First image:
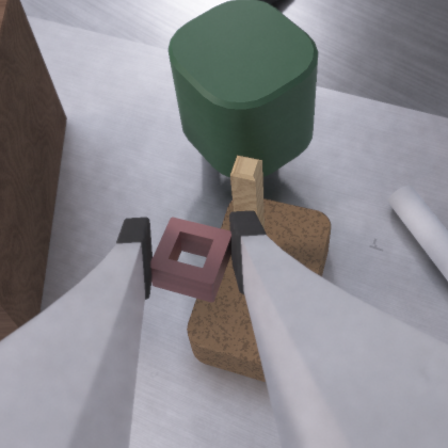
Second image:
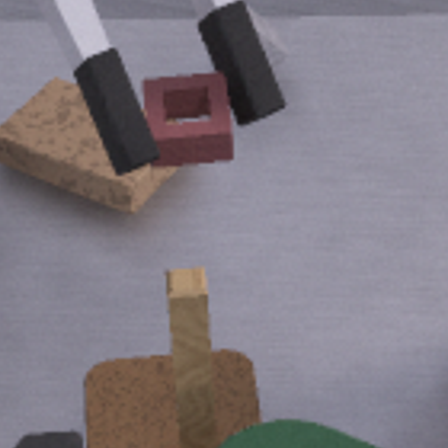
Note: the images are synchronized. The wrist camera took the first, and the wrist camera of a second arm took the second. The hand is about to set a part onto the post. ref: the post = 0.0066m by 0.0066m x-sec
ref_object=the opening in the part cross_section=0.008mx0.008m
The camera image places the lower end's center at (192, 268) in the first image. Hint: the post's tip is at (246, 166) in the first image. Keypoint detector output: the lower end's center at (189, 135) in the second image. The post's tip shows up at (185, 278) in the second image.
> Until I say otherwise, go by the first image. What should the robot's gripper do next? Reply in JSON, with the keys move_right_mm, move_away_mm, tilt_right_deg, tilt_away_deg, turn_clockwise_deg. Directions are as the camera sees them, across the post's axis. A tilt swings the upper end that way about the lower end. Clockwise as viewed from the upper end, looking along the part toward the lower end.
{"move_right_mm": 16.2, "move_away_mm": 29.3, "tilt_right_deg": -4, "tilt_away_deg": -7, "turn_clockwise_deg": 0}

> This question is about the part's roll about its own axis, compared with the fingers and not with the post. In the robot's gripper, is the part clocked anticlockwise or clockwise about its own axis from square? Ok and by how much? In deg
Clockwise, 22°
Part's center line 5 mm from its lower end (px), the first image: (191, 256)
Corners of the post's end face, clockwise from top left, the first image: (239, 156), (258, 160), (252, 175), (234, 171)
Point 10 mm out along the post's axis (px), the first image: (244, 142)
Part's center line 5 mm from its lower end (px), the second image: (187, 115)
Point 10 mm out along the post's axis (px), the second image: (182, 234)
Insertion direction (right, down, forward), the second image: [0.01, 0.71, 0.71]
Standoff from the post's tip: 3.8 mm
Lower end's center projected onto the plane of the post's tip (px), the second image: (190, 151)
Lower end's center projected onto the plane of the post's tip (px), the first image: (194, 276)
